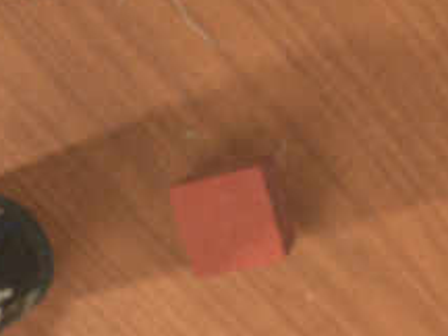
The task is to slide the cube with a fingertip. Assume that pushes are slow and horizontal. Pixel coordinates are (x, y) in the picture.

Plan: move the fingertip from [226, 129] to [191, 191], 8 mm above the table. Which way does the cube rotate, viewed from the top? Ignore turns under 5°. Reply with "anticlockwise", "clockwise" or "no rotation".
anticlockwise

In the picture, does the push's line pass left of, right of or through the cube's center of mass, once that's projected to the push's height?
Left of it

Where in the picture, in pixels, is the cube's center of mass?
[235, 215]

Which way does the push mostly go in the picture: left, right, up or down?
down
